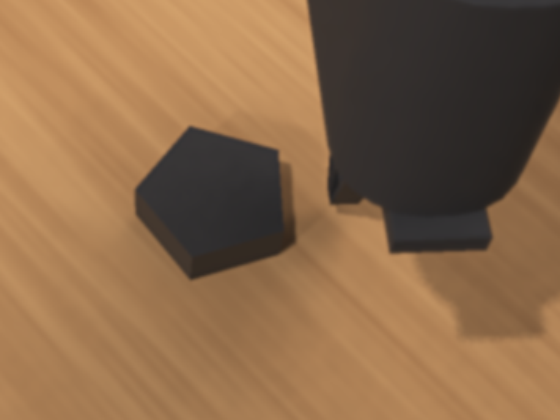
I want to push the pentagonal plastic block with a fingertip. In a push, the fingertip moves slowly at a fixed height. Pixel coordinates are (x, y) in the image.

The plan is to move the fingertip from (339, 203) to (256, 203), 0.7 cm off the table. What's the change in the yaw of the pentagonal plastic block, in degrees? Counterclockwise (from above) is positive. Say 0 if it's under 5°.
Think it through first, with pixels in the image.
In the image, it goes mostly left.
The center of mass is at (214, 201).
The push's line passes through the center of mass.
Pushing left, through the center of mass, slides it with almost no turn.
Answer: 0
